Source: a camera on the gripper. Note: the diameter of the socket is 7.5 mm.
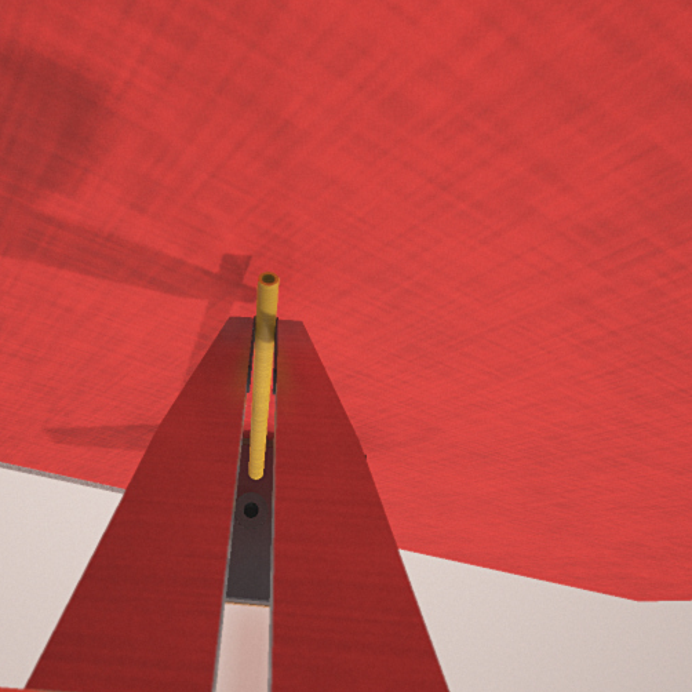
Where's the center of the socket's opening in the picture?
(251, 510)
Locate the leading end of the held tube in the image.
(255, 472)
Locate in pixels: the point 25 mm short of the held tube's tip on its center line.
(257, 442)
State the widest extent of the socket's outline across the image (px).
16
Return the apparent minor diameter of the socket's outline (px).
15
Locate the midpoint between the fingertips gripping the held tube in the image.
(265, 327)
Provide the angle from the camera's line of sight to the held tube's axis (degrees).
27
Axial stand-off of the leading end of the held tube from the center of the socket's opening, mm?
Can't tell exactly when looking along the axis: about 28 to 59 mm. A side view would help.
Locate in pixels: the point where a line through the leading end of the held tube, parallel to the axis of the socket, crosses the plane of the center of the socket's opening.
(254, 496)
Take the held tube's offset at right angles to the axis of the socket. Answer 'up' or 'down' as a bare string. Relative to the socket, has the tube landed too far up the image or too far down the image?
up
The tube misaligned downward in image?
No
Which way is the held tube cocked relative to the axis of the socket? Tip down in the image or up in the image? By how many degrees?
13° down
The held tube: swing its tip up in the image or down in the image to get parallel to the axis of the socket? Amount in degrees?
13° up
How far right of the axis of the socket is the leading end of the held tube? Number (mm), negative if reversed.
1.8
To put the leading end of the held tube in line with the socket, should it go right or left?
left
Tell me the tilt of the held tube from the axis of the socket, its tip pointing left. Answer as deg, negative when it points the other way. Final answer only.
1
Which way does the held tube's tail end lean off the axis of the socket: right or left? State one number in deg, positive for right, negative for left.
1
